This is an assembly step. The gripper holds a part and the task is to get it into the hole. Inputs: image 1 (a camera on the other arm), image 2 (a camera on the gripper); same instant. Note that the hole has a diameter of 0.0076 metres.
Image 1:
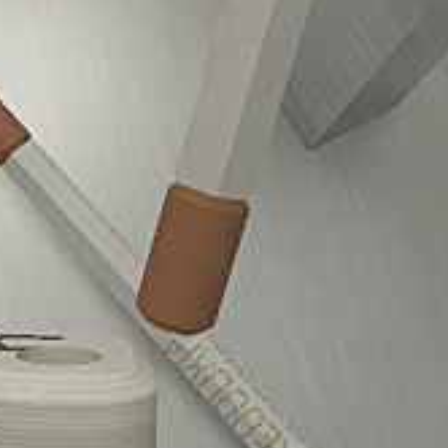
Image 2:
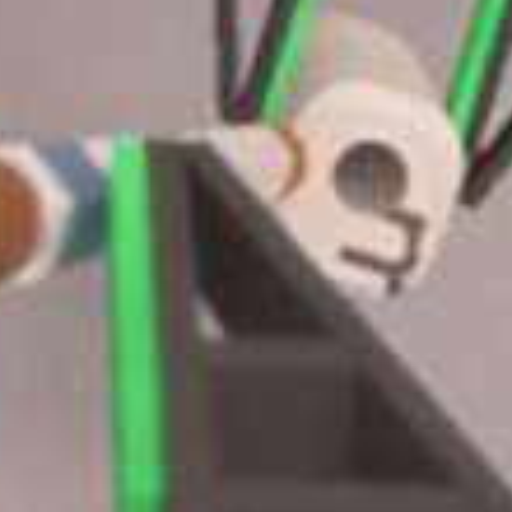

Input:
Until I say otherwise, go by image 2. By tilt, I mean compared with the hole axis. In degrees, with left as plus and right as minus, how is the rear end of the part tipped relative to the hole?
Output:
+10°

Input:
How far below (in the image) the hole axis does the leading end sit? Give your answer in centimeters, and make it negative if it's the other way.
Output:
-0.22

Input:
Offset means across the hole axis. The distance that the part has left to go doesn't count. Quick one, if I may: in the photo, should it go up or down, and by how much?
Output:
Down, 2.2 mm

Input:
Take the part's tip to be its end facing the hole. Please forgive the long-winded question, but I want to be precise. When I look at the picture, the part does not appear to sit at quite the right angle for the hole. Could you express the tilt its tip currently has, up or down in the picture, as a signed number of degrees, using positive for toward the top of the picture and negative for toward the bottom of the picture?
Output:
-13°

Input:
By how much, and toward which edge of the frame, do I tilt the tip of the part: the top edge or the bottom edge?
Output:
13° toward the top edge

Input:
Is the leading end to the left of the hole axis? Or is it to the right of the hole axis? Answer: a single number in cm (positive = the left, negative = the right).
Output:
0.97

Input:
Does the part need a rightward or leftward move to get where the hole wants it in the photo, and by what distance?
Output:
Rightward, 9.7 mm
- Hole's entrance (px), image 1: (59, 355)
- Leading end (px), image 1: (171, 323)
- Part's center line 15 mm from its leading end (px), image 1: (219, 161)
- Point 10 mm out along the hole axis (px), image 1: (60, 243)
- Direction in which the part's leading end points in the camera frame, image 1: [-0.23, 0.92, 0.31]
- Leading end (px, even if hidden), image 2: (272, 161)
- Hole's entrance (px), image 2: (370, 178)
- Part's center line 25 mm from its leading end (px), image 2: (235, 168)
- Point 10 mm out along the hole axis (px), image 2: (380, 206)
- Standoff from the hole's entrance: 0.29 cm
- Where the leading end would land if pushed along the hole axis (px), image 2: (270, 153)
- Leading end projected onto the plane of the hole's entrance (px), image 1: (171, 355)

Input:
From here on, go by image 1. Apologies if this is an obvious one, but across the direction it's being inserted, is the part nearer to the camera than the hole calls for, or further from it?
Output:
further
